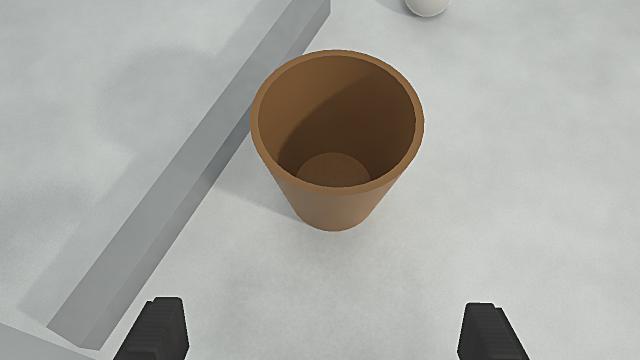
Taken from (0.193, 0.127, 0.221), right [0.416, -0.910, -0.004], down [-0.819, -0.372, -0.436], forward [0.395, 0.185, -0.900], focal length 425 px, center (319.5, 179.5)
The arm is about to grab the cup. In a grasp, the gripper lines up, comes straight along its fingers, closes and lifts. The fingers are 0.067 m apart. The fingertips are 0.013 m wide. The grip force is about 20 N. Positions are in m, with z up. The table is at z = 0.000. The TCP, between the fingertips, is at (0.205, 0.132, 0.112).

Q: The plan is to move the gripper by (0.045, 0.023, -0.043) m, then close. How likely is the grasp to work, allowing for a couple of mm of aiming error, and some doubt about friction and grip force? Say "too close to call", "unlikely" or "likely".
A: unlikely

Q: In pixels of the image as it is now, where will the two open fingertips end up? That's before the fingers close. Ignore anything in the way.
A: (230, 200) and (402, 203)

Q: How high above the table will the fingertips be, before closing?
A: 0.069 m

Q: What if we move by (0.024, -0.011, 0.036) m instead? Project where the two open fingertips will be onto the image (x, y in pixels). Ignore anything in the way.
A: (248, 199) and (611, 205)

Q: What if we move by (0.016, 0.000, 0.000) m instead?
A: (219, 264) and (478, 268)

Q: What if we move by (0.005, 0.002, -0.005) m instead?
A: (195, 304) and (453, 309)

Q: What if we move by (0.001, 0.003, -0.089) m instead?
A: (240, 344) and (394, 347)

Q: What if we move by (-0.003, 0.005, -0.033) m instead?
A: (197, 337) and (410, 342)
